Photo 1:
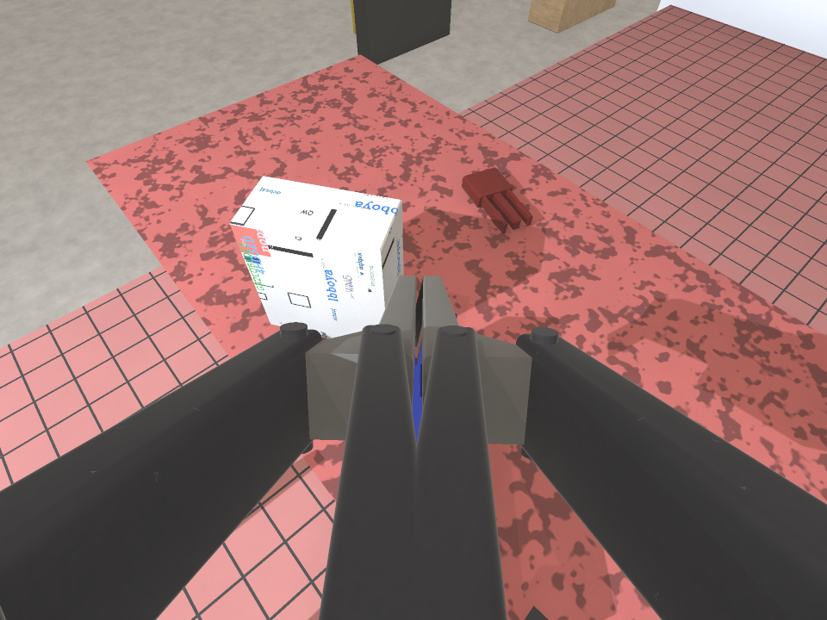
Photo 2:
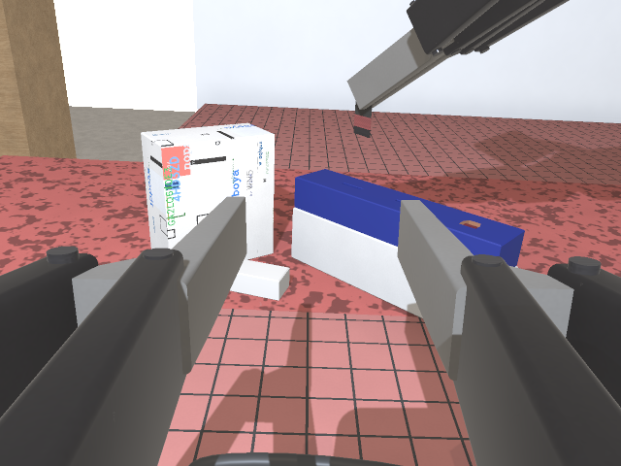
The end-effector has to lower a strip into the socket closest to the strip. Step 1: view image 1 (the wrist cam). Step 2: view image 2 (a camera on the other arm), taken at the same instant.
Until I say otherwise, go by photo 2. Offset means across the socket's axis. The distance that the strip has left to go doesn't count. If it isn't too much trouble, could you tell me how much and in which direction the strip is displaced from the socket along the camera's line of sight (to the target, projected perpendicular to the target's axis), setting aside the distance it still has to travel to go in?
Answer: 4.2 mm toward the camera

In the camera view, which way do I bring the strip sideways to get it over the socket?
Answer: To the left

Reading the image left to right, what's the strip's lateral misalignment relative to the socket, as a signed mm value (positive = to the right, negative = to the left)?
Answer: +2.8 mm
